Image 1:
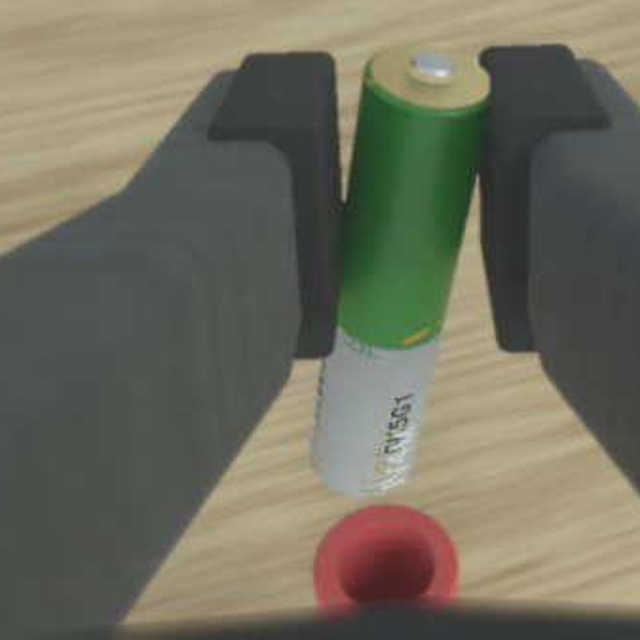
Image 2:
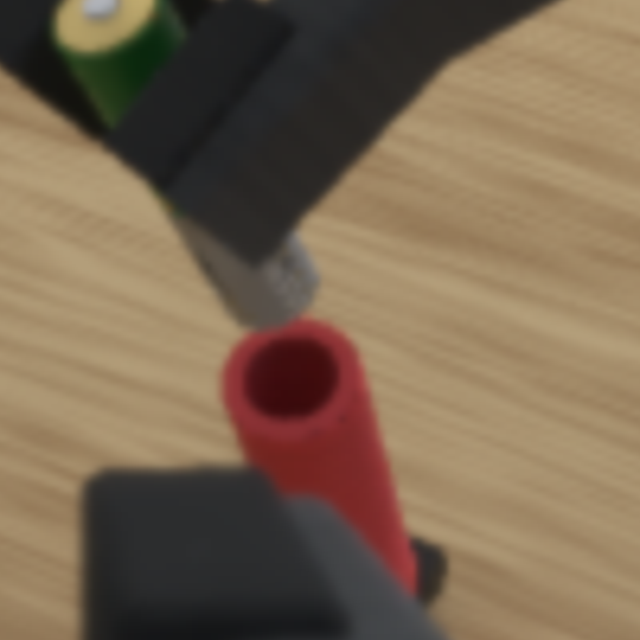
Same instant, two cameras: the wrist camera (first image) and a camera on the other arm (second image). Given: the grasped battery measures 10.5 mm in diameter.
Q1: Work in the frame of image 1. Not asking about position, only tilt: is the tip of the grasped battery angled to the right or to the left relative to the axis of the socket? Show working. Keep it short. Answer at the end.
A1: Tip at [360, 456]
30 mm back along its center line: [404, 218]
If it were straight, that would be at [342, 231]
The difference has a component of 63.7 px to the right
At about 11.92 px/mm, that's 63.7 / 11.92 = 5.3 mm
Its rear end leans asin(5.3 / 30) = 10° that way, so its tip points to the left
So: Left
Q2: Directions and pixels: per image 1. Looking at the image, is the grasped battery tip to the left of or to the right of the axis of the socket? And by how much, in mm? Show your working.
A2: Tip at [360, 456], socket at [385, 565]
Gap along the axis ≈ 19.4 mm
Pushed straight in, it lands at [369, 565]
Its miss has a component of 16.3 px to the left
Scale that way ≈ 9.04 px/mm
Offset = 16.3 / 9.04 = 1.8 mm
So: 1.8 mm left
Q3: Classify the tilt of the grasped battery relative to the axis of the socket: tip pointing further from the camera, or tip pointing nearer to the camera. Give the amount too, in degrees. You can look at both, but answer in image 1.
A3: 3 degrees nearer
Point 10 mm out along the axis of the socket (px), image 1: [382, 511]
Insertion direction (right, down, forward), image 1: [0.03, 0.79, 0.62]
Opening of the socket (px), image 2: [290, 377]
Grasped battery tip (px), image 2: [272, 292]
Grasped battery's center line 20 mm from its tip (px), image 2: [202, 173]
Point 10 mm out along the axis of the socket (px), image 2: [275, 330]
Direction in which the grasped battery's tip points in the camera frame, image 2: [0.45, 0.44, 0.78]
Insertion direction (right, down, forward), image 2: [0.30, 0.38, 0.88]
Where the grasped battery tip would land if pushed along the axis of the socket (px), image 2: [302, 386]
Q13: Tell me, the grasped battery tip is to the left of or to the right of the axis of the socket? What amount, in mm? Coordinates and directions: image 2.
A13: 0.9 mm right
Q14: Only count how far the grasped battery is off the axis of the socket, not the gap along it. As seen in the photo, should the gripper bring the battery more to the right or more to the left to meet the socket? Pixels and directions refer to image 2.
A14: It should bring it more to the left.
